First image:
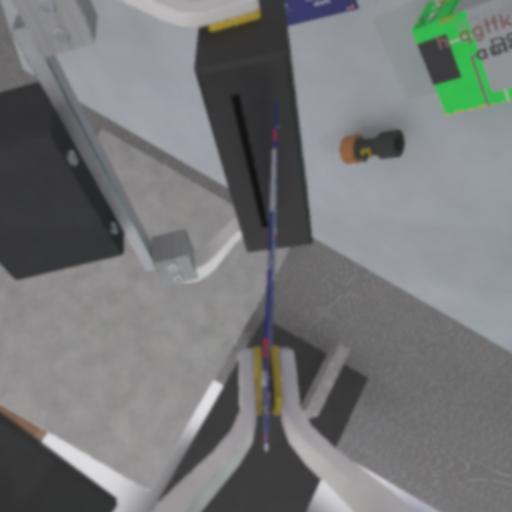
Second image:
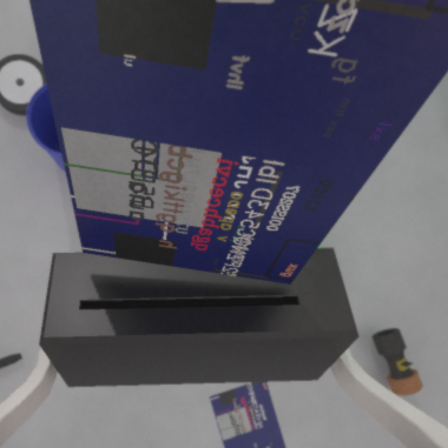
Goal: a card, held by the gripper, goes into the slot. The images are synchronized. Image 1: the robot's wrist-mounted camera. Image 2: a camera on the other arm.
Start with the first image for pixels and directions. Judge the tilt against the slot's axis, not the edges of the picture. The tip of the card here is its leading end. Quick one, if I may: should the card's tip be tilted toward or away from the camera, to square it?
Away

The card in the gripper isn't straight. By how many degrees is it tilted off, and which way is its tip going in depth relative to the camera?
5°, tip toward the camera

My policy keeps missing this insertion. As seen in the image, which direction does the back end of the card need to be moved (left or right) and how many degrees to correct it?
Right, 3 degrees

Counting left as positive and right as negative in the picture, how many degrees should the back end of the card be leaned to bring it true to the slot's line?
-3°

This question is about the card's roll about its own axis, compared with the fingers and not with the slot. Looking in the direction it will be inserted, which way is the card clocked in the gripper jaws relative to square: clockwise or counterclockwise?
Counterclockwise

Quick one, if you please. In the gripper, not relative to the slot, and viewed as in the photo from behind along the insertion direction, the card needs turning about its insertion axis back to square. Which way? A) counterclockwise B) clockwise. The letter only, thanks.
B

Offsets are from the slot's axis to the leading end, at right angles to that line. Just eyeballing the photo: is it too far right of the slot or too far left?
It's too far right.

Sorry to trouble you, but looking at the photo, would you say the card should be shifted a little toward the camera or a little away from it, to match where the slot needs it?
away

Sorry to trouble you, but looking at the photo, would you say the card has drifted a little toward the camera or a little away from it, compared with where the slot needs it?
toward

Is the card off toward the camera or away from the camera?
toward the camera

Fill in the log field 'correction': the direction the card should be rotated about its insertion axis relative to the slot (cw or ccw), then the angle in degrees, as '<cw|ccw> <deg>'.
ccw 9

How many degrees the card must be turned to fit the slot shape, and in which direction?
9° counterclockwise
